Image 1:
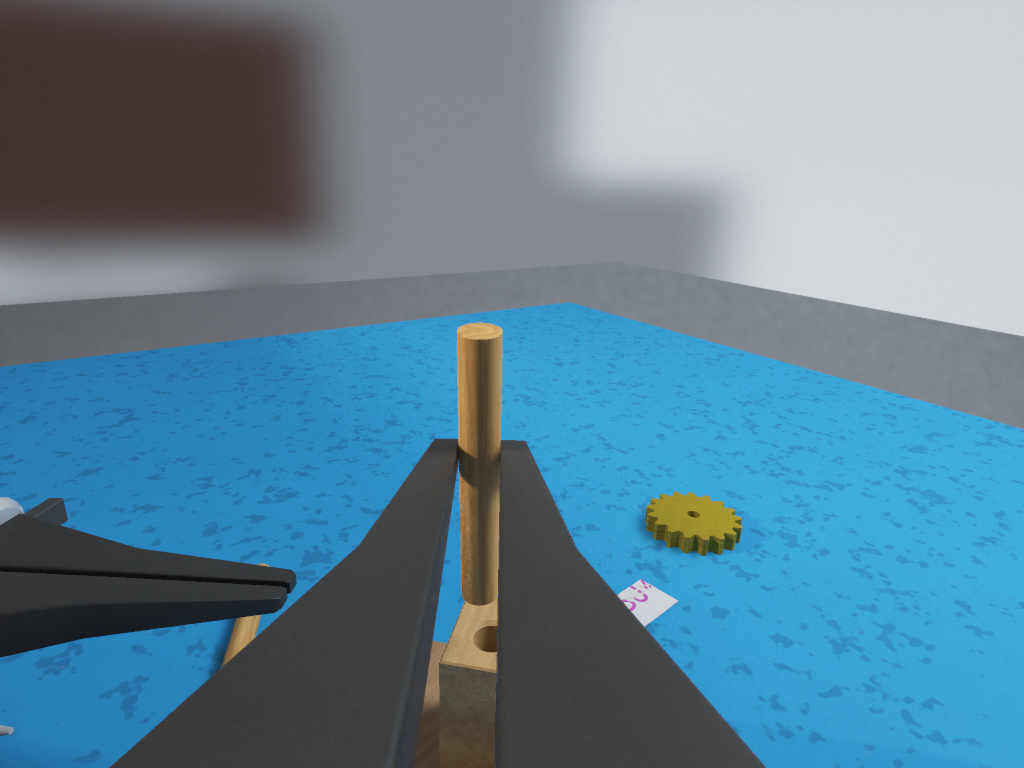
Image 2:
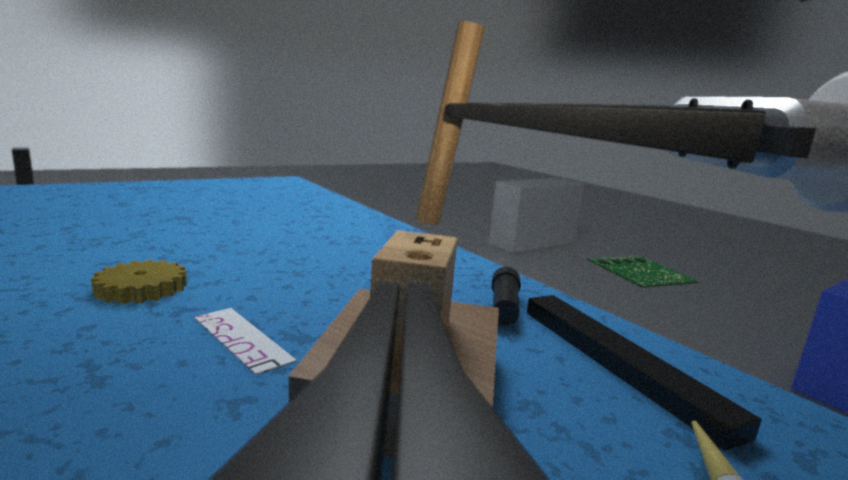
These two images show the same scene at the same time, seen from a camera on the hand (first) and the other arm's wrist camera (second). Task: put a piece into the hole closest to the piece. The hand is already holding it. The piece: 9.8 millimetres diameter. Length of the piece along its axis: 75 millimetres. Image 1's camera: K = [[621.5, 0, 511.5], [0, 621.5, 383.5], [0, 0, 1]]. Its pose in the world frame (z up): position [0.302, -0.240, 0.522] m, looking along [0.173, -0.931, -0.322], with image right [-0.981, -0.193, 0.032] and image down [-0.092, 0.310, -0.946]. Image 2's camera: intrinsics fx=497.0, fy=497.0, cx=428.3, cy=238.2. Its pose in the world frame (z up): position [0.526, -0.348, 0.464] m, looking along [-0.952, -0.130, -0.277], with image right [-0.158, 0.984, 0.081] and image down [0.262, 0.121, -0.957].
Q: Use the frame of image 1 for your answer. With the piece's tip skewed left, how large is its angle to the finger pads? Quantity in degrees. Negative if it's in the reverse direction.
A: -0.5

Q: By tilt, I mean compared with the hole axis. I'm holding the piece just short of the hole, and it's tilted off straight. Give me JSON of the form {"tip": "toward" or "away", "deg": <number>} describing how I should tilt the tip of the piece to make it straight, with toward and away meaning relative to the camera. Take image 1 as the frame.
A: {"tip": "toward", "deg": 7.7}

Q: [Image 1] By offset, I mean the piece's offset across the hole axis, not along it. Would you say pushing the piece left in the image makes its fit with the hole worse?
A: Yes

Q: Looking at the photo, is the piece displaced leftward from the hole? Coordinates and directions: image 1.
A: Yes

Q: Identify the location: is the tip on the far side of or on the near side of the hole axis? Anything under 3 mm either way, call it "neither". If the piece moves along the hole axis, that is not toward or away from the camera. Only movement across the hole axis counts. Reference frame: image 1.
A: neither

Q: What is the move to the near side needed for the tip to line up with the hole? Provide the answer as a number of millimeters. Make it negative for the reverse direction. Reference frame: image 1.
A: -1.8

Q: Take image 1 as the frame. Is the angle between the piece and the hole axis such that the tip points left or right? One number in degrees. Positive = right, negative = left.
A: 0.6
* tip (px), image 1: (479, 591)
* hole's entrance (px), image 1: (492, 635)
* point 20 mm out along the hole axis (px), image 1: (493, 574)
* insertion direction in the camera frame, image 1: [-0.03, 0.95, 0.32]
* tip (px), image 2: (427, 220)
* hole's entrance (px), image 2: (419, 255)
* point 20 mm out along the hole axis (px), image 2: (423, 208)
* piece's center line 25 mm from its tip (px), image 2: (441, 159)
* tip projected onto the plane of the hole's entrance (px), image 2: (424, 258)
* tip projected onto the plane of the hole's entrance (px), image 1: (478, 639)
